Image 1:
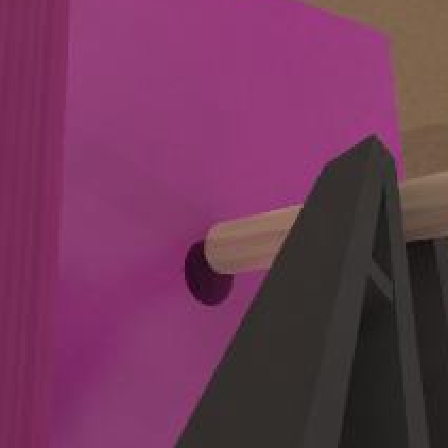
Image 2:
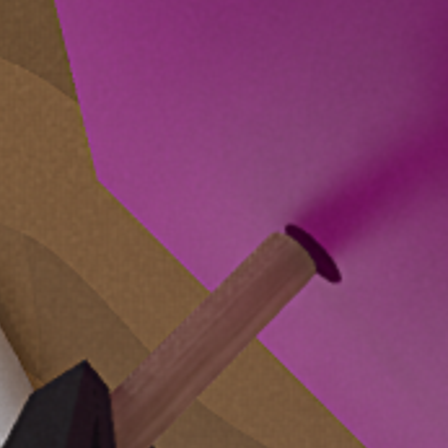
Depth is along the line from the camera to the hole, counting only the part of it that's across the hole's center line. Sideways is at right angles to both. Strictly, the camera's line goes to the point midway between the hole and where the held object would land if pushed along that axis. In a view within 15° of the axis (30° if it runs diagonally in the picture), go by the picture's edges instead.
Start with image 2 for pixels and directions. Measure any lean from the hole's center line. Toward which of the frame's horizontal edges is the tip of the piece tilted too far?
Toward the top edge
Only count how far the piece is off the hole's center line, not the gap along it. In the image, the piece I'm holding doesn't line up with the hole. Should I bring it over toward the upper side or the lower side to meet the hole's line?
lower
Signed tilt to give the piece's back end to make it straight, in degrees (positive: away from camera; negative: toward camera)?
+8°
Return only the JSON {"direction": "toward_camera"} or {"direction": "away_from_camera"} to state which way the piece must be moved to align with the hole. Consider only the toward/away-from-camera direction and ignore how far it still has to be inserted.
{"direction": "toward_camera"}
